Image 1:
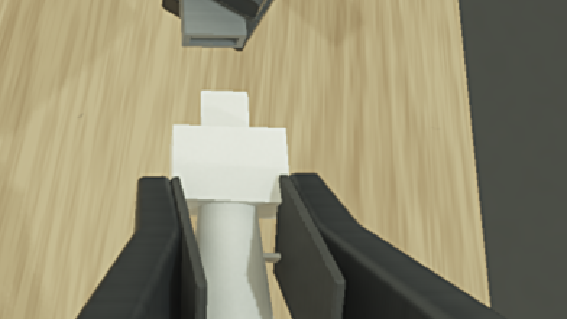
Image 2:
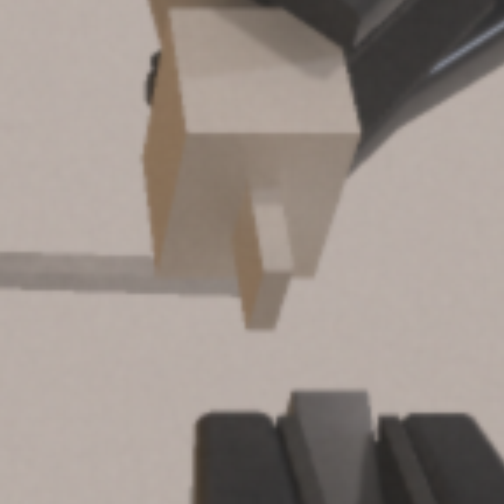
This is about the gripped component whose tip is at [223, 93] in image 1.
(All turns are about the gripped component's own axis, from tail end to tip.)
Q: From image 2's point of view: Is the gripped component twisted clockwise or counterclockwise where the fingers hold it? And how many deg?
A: Clockwise, 3 degrees
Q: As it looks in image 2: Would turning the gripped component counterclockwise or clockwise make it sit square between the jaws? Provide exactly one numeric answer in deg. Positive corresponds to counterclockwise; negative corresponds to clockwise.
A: 3
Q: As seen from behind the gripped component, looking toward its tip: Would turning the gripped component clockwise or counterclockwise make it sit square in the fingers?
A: Clockwise
